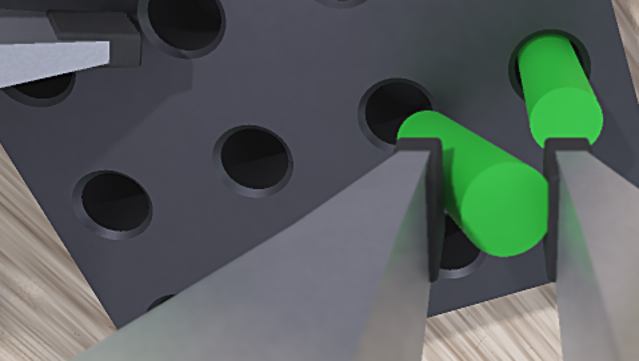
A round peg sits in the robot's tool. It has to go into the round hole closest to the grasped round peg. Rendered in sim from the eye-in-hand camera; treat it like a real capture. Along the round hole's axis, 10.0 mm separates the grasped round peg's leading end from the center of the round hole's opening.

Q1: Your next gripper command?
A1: Swing the round peg's back end 10.8° left and 16.5° away from the camera, pivoting on its tip. Move the round peg 9 mm left. Then slide it straight in.
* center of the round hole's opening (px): (398, 116)
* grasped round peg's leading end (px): (427, 140)
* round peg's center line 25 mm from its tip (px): (447, 157)
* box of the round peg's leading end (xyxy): [397, 110, 456, 170]
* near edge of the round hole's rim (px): (405, 85)
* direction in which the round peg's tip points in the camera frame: [-0.28, -0.13, 0.95]
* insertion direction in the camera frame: [-0.03, -0.36, 0.93]
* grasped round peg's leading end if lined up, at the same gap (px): (394, 130)
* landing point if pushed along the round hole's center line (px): (429, 126)
